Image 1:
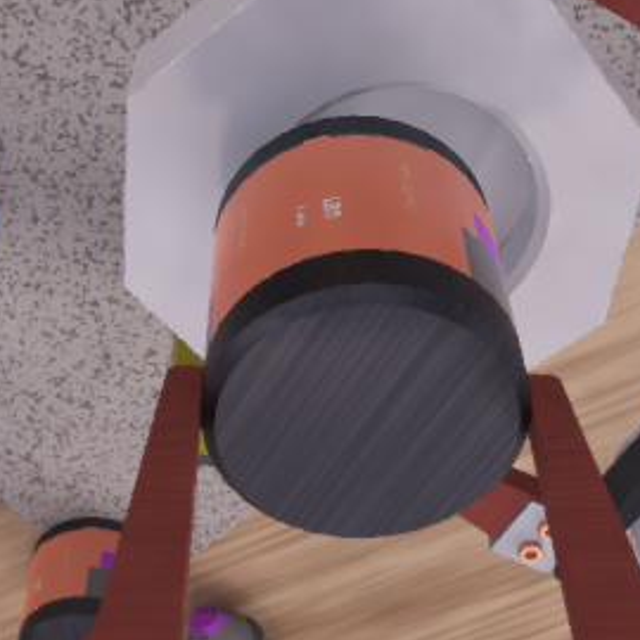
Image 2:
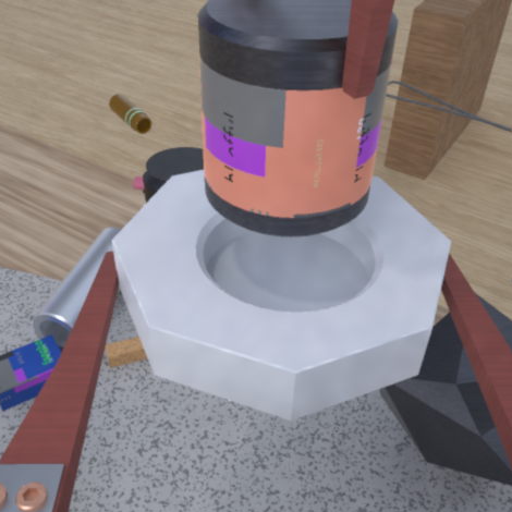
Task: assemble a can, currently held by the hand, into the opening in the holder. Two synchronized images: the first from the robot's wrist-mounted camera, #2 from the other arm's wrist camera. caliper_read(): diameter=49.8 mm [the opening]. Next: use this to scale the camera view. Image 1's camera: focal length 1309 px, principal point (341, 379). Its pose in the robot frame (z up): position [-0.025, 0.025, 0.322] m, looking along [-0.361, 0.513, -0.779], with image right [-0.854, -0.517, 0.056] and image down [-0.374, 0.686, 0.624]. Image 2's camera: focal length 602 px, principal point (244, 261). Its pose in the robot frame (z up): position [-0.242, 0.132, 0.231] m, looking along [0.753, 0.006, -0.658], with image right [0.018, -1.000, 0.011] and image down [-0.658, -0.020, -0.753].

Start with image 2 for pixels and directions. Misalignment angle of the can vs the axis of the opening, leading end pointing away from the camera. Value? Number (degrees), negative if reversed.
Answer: 0
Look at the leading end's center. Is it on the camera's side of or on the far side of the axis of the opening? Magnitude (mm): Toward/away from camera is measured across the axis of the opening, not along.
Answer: Far side, 10.2 mm
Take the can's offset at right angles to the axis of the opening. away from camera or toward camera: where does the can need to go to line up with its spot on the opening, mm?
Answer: toward camera, 10.2 mm
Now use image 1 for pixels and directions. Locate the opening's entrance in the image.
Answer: (402, 219)
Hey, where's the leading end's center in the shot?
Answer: (352, 234)
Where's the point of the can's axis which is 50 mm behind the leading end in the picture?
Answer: (367, 422)
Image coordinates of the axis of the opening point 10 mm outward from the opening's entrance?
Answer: (406, 249)
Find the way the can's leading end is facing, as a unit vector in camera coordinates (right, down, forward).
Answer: [-0.04, -0.62, 0.79]
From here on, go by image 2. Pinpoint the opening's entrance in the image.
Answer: (289, 246)
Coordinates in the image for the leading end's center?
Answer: (286, 191)
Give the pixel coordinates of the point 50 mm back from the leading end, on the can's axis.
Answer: (297, 13)
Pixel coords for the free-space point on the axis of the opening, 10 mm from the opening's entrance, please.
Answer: (291, 218)
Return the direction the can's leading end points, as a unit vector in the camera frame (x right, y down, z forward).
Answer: [-0.01, 0.77, 0.64]
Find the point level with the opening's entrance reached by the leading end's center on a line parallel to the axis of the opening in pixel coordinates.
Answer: (283, 225)
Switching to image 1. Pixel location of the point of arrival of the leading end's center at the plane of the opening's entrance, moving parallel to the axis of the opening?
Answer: (349, 199)
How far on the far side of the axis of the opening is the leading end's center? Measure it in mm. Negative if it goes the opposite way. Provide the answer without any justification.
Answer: -5.3
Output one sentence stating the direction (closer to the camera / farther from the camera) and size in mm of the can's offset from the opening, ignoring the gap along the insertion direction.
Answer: The can is 5.3 mm closer to the camera.
